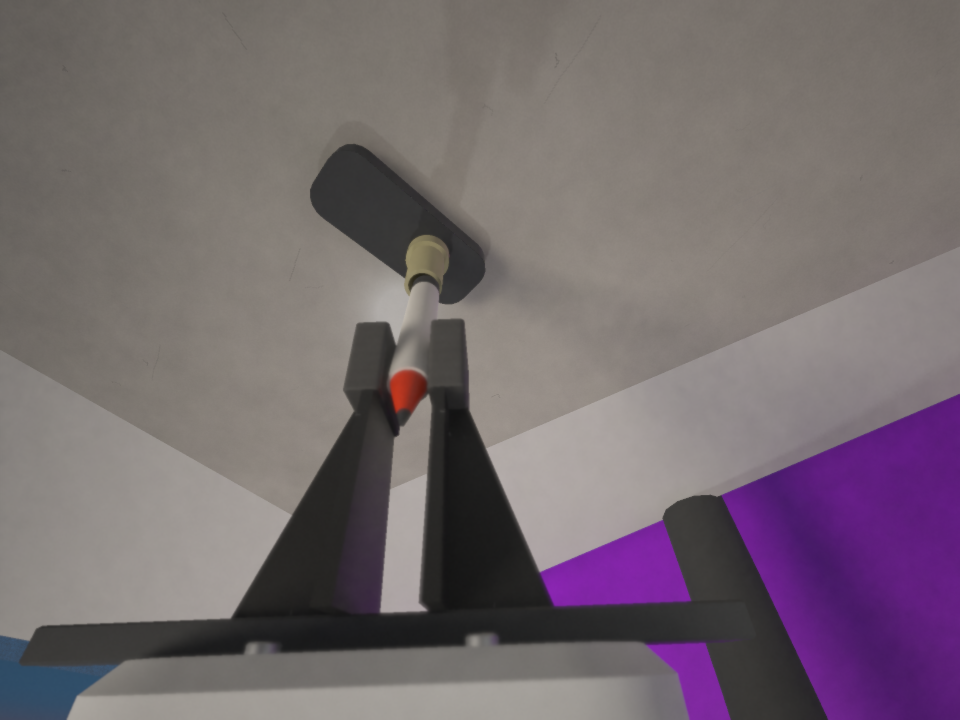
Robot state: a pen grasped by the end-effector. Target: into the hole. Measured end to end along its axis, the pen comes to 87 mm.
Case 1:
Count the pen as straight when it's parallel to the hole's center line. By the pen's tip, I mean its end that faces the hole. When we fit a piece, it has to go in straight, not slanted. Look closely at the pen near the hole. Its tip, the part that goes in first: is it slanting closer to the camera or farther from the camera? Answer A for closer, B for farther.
B

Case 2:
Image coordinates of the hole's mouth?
(423, 286)

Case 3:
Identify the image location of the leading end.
(426, 287)

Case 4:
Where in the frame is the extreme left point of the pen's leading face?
(415, 285)

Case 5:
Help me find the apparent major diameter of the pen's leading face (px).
22

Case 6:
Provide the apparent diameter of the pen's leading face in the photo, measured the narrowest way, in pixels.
21

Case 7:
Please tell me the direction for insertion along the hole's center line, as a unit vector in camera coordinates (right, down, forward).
[-0.03, -0.63, 0.78]

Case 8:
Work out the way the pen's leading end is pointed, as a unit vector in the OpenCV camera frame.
[-0.05, -0.49, 0.87]

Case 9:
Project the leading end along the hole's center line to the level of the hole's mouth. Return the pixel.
(426, 285)
